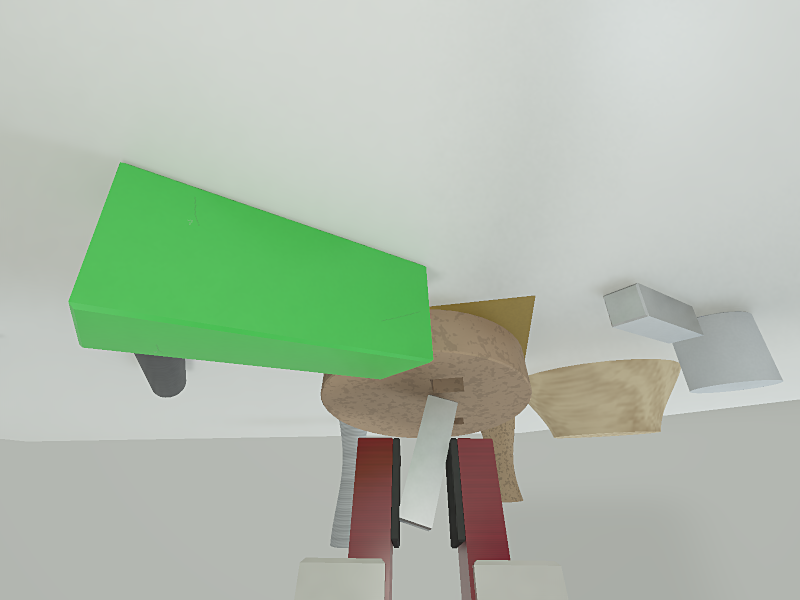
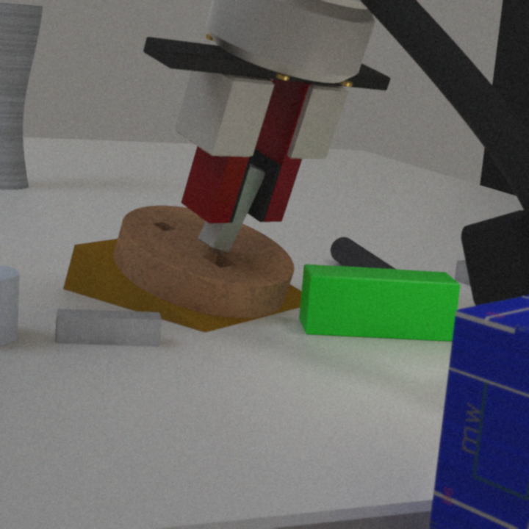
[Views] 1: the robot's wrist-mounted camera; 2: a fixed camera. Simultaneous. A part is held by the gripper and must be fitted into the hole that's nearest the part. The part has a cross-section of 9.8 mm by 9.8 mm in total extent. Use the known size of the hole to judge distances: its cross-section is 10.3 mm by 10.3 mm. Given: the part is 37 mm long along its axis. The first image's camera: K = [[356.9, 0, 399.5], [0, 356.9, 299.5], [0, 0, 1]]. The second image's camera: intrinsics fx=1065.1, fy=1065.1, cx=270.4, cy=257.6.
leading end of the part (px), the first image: (442, 402)
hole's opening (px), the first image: (447, 385)
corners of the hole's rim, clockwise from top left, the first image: (429, 379), (462, 377), (464, 391), (433, 393)
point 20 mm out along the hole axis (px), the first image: (452, 449)
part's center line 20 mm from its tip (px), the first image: (427, 464)
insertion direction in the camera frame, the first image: [0.01, -0.78, 0.63]
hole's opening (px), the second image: (219, 260)
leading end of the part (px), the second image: (212, 246)
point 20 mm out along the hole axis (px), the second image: (233, 215)
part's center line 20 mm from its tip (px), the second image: (233, 201)
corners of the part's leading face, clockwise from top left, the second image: (198, 240), (213, 244), (226, 252), (212, 248)
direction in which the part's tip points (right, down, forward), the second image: [-0.43, 0.90, 0.11]
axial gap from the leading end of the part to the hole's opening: 2.6 mm
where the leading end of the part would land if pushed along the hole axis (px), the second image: (211, 252)
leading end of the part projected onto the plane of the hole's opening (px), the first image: (441, 395)
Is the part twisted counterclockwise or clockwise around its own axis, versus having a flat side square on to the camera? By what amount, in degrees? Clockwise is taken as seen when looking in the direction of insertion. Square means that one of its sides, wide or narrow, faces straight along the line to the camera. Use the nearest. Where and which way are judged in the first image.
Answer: 0.5° counterclockwise
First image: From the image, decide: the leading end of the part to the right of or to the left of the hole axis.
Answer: left
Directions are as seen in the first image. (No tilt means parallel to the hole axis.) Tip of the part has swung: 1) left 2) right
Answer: 2
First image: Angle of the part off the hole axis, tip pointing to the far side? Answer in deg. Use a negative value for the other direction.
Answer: -2.5
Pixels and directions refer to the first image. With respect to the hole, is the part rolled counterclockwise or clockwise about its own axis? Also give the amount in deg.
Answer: 9.7° clockwise
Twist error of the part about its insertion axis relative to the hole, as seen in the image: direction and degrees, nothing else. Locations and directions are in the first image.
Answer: clockwise 9.7°
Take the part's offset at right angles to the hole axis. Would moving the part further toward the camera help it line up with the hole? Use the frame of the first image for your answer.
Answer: Yes
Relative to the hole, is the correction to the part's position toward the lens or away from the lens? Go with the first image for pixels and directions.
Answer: Toward the lens
